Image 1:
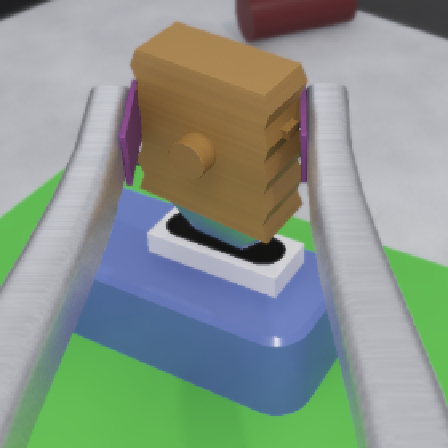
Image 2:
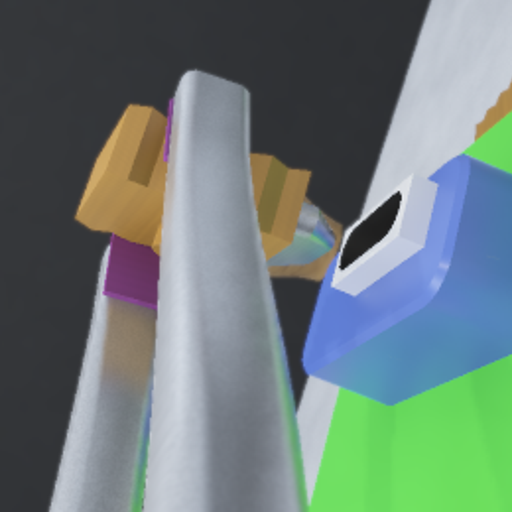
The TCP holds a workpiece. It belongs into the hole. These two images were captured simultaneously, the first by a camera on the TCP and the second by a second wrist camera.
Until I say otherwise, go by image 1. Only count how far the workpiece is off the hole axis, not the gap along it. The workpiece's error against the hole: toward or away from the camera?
Toward

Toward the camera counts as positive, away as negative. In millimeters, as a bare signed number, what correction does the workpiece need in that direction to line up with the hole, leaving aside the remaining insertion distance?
-10.8

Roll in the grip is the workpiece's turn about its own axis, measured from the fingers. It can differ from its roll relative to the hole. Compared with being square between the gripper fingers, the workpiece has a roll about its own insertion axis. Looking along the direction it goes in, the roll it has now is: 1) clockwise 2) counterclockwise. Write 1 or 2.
1

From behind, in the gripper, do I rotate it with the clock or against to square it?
against

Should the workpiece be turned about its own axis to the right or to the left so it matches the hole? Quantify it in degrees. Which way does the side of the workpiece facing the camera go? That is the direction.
3° right

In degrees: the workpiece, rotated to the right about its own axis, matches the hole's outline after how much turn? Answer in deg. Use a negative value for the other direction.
3

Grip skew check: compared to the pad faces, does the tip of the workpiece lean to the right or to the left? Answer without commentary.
Left

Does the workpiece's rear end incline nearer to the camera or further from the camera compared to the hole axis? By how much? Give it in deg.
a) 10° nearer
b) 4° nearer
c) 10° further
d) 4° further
b

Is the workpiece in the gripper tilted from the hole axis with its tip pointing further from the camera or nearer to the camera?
Further

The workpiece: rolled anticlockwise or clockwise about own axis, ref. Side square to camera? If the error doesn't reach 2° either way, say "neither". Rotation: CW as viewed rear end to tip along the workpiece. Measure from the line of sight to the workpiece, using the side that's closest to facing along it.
Clockwise
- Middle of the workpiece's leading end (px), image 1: (221, 234)
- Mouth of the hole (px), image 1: (225, 236)
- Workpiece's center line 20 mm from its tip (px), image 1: (219, 153)
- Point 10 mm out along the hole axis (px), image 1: (223, 198)
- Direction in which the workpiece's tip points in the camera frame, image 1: [-0.03, 0.85, 0.53]
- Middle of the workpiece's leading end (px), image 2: (320, 249)
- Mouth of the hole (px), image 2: (368, 232)
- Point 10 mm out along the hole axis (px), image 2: (320, 212)
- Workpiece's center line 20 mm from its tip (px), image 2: (217, 209)
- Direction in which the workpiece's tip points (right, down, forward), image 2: [0.91, 0.37, 0.20]
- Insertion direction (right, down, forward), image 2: [0.91, 0.38, 0.13]
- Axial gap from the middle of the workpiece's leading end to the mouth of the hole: 9.4 mm
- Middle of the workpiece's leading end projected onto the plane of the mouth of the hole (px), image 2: (368, 269)
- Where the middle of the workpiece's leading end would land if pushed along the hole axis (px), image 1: (223, 270)

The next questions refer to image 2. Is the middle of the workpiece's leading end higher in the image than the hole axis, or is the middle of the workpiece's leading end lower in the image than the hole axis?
Lower

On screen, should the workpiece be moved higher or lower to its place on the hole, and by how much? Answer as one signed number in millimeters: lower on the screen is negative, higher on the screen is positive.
+6.2 mm
